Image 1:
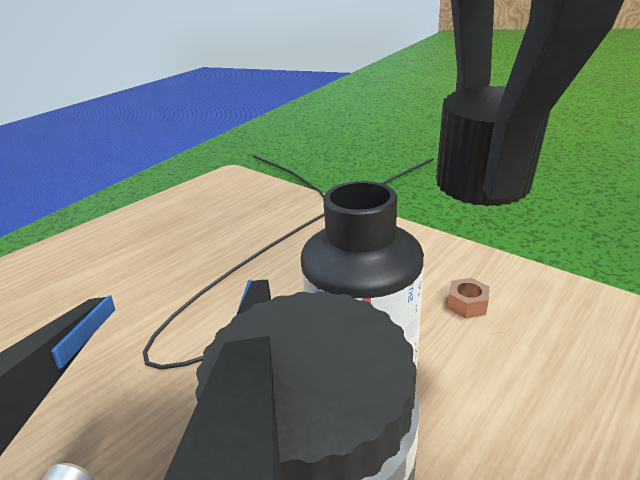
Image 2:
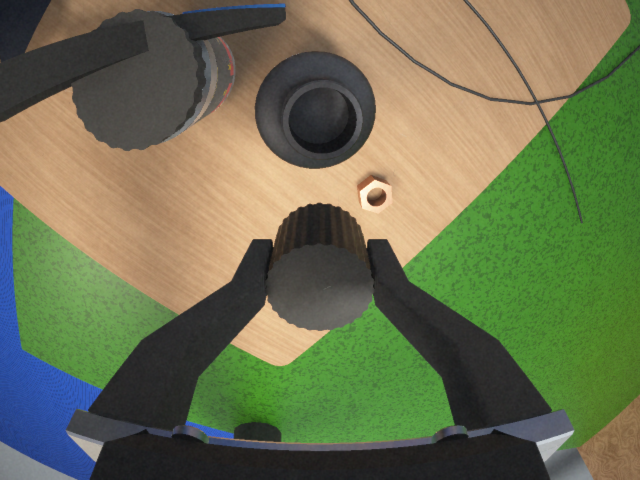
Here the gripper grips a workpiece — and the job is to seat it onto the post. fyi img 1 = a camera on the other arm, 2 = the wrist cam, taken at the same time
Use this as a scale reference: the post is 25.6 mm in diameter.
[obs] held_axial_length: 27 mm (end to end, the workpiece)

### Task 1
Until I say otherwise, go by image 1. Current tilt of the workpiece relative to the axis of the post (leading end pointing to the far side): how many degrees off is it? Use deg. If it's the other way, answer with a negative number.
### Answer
6
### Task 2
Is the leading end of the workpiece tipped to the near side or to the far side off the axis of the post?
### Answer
far side
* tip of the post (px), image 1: [359, 195]
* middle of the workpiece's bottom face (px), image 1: [482, 181]
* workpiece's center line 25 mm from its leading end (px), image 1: [494, 109]
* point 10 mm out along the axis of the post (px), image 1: [359, 168]
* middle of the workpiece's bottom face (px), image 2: [319, 243]
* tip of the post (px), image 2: [323, 121]
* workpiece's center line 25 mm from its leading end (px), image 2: [319, 287]
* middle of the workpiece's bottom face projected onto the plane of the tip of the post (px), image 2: [319, 239]
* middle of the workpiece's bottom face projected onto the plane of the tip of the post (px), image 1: [481, 189]
